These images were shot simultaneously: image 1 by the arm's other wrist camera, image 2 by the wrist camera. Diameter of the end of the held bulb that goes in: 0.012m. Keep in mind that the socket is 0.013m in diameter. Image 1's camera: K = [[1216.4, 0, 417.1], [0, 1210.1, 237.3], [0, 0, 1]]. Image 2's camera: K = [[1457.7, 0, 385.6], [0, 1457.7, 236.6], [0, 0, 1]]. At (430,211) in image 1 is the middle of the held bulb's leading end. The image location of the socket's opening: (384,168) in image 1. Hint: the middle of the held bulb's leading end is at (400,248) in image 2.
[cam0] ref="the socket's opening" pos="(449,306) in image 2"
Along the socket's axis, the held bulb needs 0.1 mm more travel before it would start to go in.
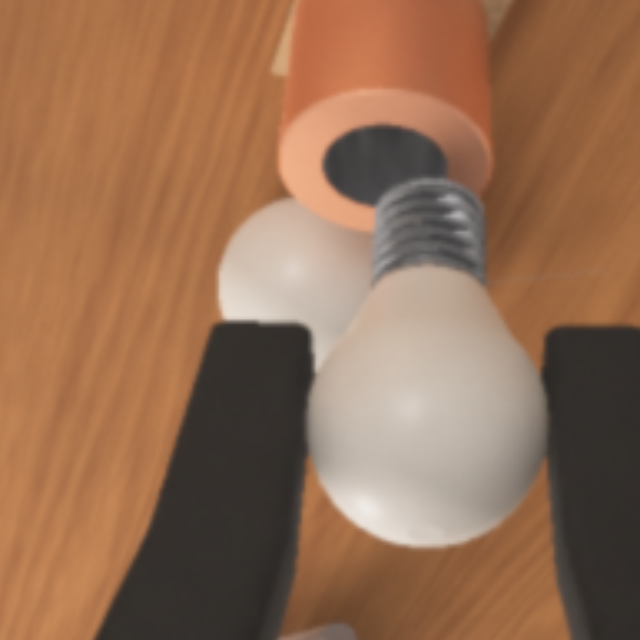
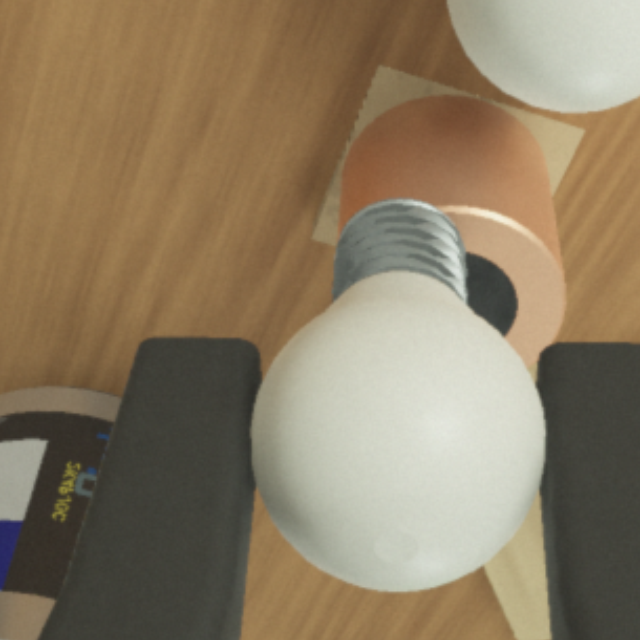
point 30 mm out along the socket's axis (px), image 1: (373,423)
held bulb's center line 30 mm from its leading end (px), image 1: (427,461)
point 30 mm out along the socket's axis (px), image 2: (457,540)
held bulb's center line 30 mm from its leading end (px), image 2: (397,477)
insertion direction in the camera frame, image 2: [0.01, -0.56, 0.83]
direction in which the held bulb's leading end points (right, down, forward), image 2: [0.01, -0.56, 0.83]
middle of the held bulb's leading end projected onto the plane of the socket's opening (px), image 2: (400,247)
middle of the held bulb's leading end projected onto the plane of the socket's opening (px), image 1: (430,210)

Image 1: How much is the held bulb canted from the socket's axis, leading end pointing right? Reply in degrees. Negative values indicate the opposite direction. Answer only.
0

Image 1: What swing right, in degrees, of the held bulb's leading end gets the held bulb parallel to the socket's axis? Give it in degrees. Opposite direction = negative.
0

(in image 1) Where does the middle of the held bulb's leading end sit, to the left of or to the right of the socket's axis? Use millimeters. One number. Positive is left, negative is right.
-4.8

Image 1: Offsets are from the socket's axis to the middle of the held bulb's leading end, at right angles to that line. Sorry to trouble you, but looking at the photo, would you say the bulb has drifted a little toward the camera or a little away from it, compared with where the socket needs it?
away
